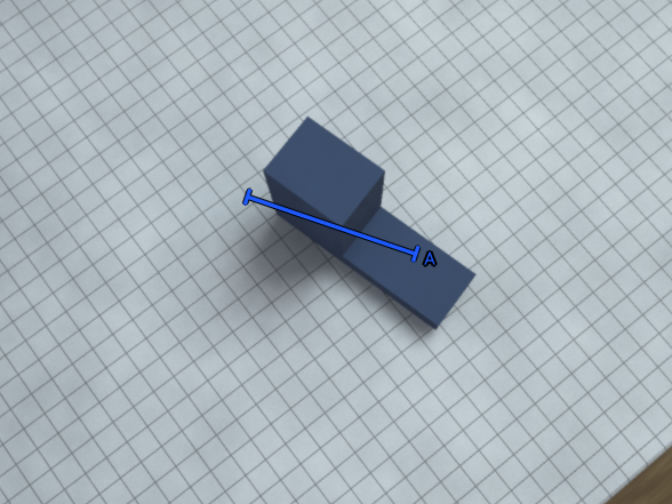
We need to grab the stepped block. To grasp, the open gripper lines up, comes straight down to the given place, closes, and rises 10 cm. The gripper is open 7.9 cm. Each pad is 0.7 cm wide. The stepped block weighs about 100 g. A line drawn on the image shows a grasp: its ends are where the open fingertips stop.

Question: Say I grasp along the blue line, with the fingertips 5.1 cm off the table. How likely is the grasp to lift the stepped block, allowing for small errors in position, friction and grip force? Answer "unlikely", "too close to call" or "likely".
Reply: unlikely
